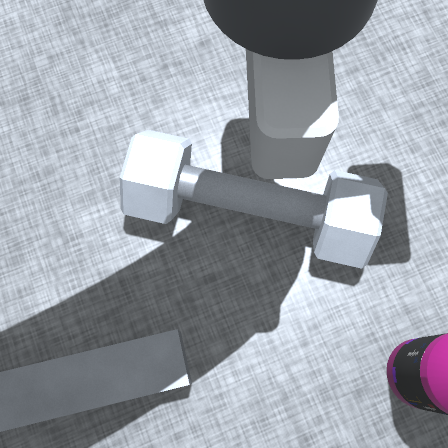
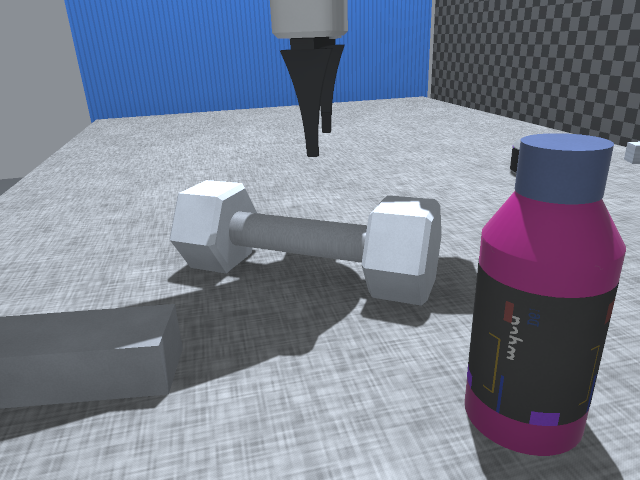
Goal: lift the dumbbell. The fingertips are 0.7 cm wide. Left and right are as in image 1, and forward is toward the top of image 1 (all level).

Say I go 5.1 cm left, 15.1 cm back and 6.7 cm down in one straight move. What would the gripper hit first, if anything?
Nothing
